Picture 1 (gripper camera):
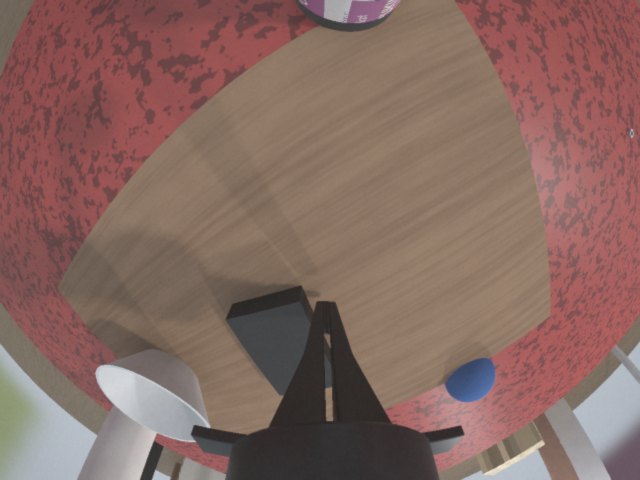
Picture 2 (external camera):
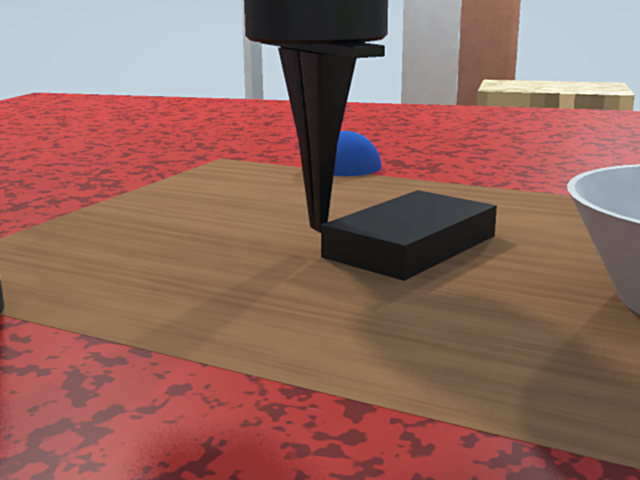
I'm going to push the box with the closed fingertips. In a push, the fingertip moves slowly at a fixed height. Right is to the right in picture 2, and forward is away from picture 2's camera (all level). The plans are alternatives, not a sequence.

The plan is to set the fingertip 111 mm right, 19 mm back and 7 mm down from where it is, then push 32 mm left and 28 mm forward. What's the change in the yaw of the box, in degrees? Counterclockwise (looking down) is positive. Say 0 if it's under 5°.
21

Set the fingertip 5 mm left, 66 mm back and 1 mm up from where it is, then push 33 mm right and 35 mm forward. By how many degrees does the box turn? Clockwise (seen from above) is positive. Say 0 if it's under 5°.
0

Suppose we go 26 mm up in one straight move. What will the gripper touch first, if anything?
Nothing

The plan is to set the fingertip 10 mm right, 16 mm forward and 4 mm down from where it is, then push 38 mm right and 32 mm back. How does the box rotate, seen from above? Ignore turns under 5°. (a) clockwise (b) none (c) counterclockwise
c

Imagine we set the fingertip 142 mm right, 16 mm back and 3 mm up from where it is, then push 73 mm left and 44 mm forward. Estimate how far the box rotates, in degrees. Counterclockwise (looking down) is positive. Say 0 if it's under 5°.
36

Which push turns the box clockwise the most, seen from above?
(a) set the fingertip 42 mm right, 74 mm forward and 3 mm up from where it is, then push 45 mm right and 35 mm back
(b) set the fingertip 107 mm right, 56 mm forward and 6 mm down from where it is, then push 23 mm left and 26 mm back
(a)

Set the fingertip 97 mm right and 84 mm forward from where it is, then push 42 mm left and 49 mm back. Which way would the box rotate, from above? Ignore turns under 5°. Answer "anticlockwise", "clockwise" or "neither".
anticlockwise

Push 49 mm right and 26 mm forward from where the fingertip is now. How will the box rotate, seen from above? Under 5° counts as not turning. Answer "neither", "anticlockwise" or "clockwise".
clockwise

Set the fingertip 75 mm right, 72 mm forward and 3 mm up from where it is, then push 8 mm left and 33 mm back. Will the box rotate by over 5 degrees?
No.

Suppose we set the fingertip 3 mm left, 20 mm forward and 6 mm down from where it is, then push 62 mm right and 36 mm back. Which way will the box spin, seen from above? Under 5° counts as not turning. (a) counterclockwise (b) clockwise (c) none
a
